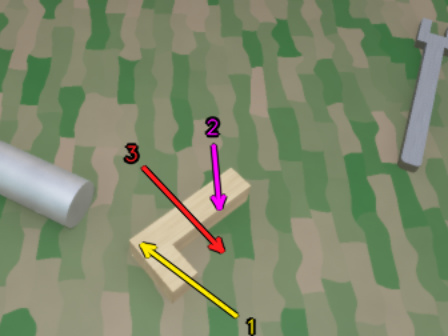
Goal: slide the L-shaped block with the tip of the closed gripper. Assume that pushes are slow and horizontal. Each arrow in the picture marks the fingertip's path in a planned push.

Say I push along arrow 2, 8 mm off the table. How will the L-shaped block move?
It slides, and turns clockwise by about 20° (seen from above).
